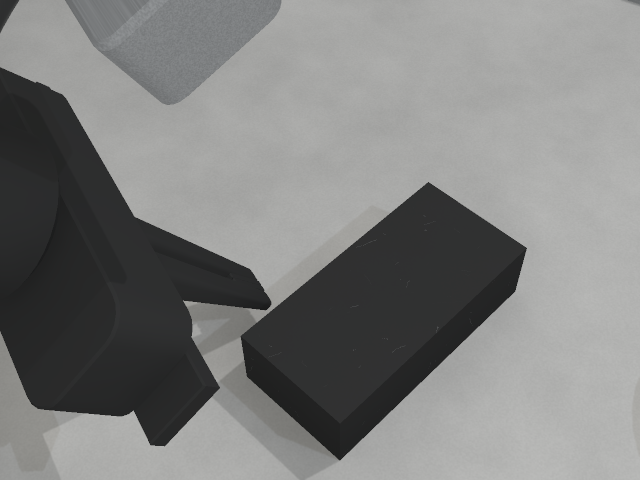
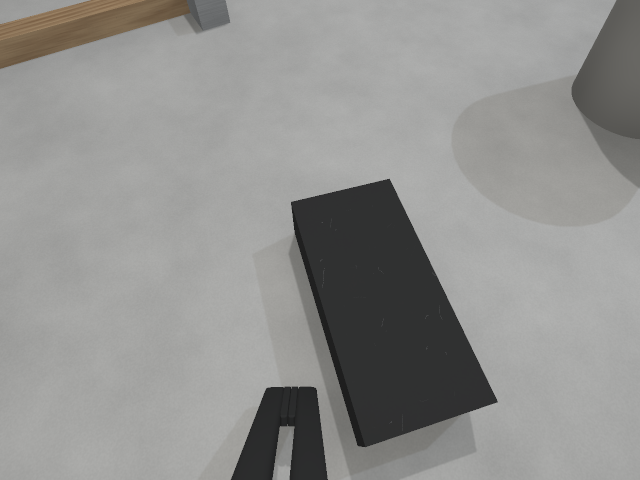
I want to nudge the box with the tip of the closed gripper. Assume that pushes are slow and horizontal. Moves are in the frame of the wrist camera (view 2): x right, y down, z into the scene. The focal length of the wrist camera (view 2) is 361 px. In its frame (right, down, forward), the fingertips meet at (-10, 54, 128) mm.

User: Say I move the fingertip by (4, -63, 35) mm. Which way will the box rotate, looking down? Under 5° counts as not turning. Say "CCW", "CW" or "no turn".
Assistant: CW
